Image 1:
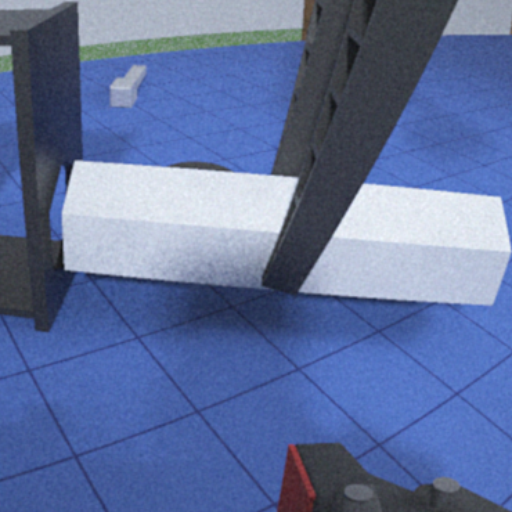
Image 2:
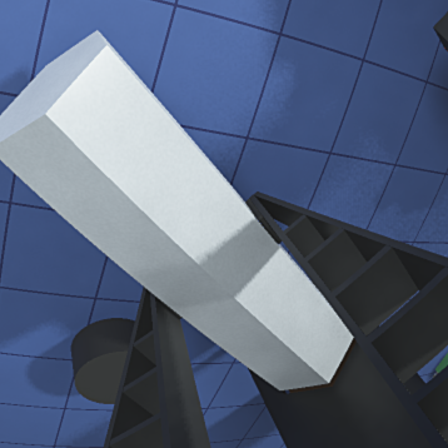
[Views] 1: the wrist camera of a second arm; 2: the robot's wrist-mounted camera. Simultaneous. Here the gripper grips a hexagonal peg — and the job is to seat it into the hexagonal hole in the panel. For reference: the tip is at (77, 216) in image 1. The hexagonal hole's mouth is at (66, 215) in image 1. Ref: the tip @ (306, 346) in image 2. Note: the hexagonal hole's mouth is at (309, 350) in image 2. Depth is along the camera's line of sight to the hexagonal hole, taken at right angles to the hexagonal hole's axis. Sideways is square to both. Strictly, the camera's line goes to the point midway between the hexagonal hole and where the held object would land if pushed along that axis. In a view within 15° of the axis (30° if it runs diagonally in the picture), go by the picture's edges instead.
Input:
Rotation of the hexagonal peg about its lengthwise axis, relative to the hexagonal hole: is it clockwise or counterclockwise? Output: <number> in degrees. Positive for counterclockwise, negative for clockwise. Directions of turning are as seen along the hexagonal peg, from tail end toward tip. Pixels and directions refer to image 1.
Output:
0
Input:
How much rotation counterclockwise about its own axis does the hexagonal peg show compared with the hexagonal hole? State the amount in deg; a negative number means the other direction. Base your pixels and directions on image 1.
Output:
0
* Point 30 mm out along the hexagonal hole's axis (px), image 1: (156, 223)
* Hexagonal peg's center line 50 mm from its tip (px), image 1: (229, 229)
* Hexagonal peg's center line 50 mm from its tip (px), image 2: (244, 287)
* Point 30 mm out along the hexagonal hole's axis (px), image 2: (276, 319)
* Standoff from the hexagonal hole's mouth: 4 mm
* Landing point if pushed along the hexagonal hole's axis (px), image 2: (309, 350)
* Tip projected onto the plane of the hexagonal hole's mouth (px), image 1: (66, 215)
